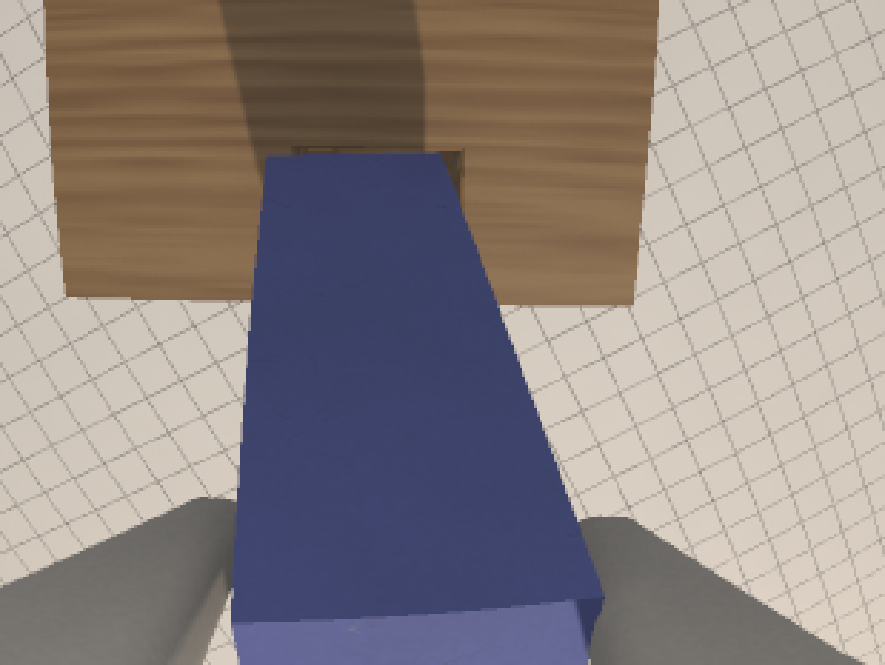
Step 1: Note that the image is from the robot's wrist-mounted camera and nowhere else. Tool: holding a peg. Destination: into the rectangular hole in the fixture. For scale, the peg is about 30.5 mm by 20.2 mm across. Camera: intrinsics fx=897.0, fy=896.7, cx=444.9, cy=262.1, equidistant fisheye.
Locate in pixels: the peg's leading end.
(354, 206)
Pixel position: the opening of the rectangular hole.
(377, 204)
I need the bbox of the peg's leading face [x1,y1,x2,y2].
[266, 152, 441, 259]
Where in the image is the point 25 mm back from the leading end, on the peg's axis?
(362, 274)
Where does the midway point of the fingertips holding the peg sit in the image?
(410, 534)
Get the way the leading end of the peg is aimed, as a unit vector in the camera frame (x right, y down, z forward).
[-0.14, -0.47, 0.87]
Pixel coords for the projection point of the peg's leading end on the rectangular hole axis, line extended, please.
(375, 221)
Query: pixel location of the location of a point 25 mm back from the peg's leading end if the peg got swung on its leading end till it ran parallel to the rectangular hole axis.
(344, 250)
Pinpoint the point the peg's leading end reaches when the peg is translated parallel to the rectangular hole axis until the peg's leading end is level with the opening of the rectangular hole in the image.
(357, 190)
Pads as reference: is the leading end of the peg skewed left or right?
left
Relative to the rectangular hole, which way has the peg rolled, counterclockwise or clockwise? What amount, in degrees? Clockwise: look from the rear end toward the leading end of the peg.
0°
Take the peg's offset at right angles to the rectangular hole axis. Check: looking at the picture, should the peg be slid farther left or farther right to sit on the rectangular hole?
Farther right
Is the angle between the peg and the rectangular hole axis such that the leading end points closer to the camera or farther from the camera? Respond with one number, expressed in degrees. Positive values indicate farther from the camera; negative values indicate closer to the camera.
-8
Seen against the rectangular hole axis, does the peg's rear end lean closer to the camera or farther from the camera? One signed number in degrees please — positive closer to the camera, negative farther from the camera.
-8
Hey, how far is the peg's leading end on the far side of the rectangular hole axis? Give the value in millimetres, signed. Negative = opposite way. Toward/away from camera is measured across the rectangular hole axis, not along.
-2.1
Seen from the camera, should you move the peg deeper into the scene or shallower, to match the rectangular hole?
Deeper
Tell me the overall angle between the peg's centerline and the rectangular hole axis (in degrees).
11
